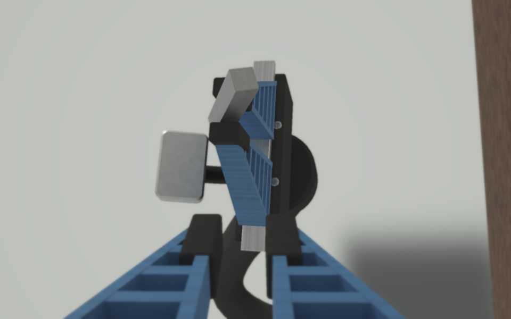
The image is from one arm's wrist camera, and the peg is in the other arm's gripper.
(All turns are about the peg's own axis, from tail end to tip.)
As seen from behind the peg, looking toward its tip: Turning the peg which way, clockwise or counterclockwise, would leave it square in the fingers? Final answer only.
Counterclockwise
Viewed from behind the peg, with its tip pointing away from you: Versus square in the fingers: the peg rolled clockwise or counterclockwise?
Clockwise
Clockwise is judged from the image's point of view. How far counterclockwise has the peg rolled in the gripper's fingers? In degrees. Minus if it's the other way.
18
